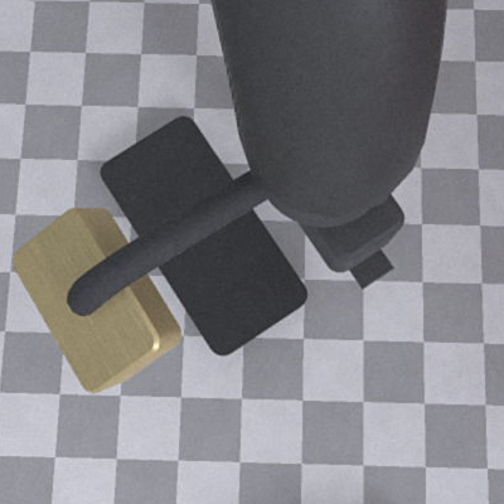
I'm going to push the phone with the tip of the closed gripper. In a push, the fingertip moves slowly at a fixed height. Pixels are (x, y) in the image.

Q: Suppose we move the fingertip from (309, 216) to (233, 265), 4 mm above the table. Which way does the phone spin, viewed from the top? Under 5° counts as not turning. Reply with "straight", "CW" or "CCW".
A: CW
